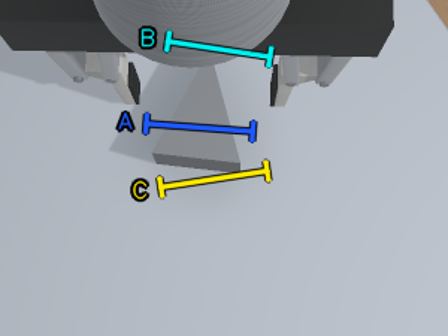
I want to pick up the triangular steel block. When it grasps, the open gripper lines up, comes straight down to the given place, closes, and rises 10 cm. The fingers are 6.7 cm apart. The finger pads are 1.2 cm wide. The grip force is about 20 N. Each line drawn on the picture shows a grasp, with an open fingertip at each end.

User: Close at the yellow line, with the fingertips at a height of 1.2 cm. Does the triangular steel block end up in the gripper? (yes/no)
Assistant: no
